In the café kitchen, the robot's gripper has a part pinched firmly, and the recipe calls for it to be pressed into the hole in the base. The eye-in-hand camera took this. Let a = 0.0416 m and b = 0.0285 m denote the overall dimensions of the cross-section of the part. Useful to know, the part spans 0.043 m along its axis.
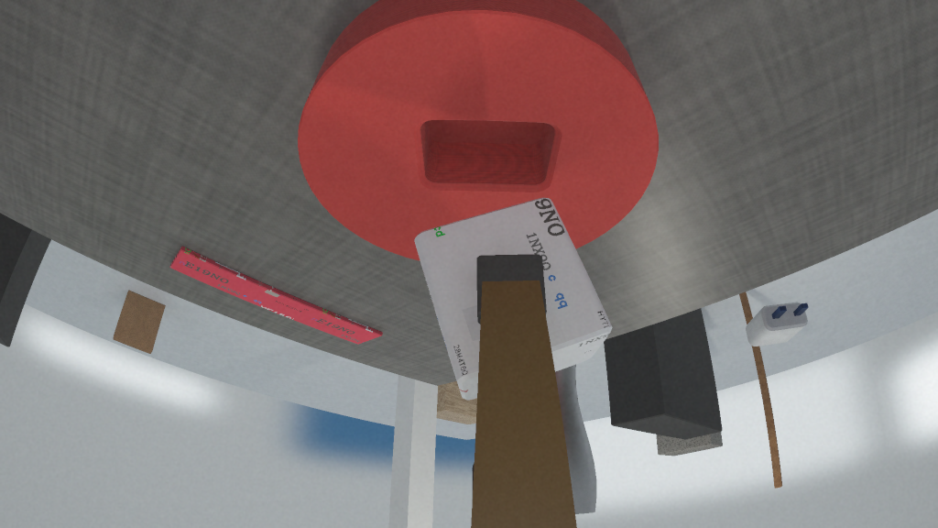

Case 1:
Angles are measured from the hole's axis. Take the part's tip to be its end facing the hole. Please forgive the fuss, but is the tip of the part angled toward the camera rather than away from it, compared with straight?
Yes
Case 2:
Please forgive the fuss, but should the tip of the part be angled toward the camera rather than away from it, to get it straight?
No
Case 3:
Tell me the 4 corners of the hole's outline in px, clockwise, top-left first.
[419, 124], [557, 127], [544, 189], [425, 186]
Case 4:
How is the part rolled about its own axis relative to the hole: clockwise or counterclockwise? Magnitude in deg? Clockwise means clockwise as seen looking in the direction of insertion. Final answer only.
counterclockwise, 3 degrees
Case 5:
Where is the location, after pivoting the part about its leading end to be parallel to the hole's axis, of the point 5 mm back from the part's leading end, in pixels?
[484, 251]
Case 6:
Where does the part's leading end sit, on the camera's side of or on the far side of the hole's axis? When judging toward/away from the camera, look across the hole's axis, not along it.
far side
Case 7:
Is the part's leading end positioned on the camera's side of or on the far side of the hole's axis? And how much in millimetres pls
far side, 6.5 mm
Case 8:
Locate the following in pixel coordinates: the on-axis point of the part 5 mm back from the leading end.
[489, 251]
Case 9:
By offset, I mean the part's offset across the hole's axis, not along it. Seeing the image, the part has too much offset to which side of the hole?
The left
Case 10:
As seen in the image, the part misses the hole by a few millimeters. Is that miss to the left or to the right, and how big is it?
To the left, 0.9 mm
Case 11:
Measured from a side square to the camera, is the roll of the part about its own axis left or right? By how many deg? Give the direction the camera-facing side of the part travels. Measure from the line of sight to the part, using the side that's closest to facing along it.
right, 10 degrees
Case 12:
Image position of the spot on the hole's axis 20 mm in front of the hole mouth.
[487, 205]
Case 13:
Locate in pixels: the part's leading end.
[484, 238]
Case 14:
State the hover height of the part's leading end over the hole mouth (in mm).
27.6 mm
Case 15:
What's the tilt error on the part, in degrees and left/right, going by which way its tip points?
18° left
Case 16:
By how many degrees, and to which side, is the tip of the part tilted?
18° to the left
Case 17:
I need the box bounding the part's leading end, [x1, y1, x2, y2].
[415, 195, 548, 275]
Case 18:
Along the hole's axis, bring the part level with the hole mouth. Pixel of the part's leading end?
[484, 171]
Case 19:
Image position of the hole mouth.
[486, 158]
